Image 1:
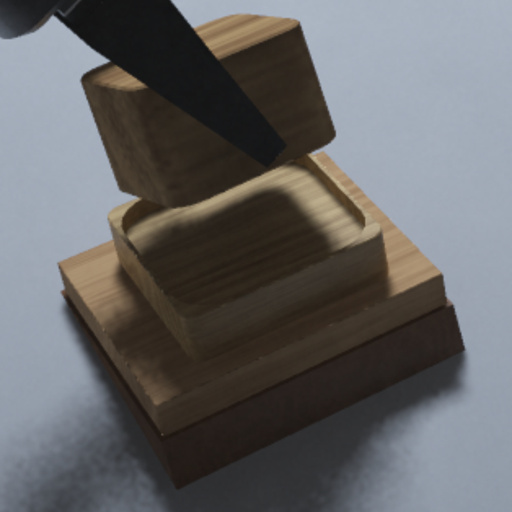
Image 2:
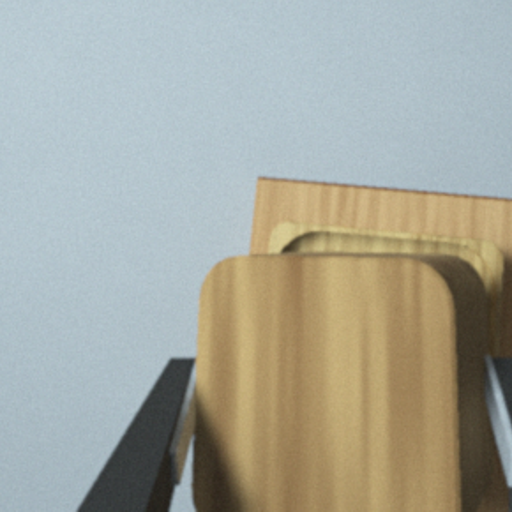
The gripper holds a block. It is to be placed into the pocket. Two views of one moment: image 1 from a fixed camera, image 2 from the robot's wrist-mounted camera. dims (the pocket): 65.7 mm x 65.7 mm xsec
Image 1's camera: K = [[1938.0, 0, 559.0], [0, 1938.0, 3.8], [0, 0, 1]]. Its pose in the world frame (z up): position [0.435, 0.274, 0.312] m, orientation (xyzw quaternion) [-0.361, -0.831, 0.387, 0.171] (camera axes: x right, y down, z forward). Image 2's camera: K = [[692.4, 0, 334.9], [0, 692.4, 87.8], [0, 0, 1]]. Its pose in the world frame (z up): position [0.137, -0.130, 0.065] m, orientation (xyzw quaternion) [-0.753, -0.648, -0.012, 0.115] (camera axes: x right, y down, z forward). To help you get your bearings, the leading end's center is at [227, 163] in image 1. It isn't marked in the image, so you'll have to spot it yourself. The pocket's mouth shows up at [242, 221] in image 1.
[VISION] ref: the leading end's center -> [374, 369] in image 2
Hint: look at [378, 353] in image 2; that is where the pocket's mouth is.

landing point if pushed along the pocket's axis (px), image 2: [371, 352]
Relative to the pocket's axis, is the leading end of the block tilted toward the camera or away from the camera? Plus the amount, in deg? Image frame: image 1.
20° toward
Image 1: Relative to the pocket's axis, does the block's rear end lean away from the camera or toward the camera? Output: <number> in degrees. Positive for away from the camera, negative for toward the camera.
20
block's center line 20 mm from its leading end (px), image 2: [347, 385]
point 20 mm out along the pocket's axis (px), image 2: [382, 369]
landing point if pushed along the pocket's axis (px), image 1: [239, 218]
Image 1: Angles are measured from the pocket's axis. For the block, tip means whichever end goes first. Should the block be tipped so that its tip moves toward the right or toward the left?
Its tip should move toward the left.
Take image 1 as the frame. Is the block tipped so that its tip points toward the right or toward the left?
Its tip points toward the right.
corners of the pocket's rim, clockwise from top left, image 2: [276, 226], [498, 246], [487, 488], [252, 465]
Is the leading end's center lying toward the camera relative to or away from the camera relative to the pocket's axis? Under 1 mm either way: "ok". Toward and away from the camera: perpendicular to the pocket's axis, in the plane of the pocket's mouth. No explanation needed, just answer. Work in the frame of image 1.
away
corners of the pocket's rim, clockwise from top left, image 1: [108, 212], [290, 136], [380, 231], [187, 317]
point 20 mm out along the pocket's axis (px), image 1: [231, 171]
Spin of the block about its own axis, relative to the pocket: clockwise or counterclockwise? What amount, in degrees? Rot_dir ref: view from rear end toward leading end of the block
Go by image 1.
5° counterclockwise
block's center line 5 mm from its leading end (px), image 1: [222, 149]
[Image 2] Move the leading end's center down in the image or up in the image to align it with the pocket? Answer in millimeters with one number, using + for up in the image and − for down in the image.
-0.2
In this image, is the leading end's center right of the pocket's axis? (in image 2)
no
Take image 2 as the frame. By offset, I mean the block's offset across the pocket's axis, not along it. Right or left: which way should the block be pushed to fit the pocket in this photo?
It should be pushed to the right.
